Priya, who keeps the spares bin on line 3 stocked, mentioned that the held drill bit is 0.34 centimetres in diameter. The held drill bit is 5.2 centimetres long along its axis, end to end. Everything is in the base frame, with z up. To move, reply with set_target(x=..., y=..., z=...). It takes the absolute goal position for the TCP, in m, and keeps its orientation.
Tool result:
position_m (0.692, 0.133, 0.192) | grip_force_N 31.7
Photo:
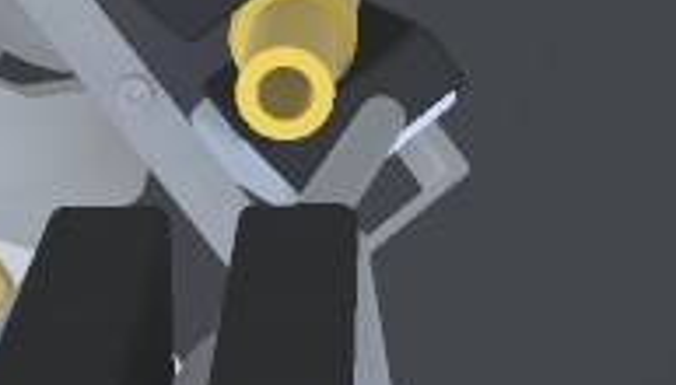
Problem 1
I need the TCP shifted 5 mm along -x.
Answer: set_target(x=0.687, y=0.133, z=0.192)
